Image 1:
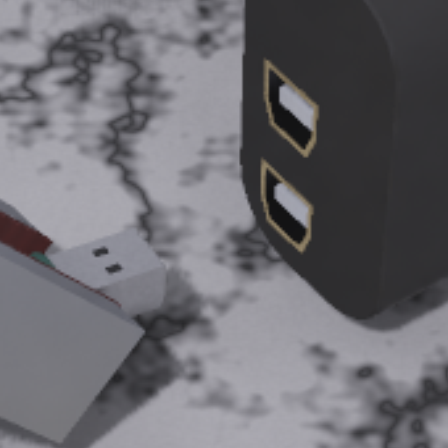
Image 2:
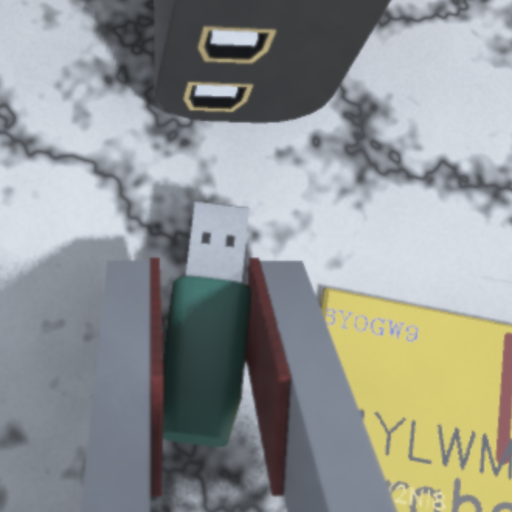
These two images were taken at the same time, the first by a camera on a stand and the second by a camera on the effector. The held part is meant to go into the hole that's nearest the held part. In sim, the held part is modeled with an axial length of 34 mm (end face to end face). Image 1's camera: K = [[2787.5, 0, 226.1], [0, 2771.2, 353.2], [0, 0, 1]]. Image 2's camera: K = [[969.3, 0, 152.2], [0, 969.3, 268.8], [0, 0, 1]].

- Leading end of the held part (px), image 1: (151, 269)
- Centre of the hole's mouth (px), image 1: (285, 209)
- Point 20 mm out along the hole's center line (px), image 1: (150, 277)
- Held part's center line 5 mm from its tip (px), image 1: (113, 282)
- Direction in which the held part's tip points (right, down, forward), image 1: [0.88, -0.32, 0.35]
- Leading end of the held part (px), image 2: (220, 213)
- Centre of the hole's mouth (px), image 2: (216, 97)
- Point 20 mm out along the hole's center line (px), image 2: (219, 216)
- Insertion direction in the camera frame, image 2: [-0.01, -0.96, 0.29]
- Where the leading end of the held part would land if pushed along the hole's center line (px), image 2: (217, 93)
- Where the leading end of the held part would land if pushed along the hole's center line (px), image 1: (285, 202)

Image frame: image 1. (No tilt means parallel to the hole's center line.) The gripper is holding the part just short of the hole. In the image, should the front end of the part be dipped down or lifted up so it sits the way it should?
up

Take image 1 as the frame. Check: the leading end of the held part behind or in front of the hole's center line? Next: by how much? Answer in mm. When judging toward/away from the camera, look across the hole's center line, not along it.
In front, 0.9 mm

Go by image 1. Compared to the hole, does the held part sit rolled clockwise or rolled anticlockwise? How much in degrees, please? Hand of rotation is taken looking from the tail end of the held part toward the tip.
Anticlockwise, 5°

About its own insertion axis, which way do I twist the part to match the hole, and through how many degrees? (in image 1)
Clockwise, through 5 degrees.

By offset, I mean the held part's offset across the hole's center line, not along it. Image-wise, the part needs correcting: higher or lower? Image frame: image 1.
Lower

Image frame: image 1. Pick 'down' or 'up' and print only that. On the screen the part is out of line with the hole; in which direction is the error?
up

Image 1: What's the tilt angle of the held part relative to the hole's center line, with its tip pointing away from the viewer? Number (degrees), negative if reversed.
-4

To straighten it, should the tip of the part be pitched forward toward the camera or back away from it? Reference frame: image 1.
The tip should be pitched back away from the camera.
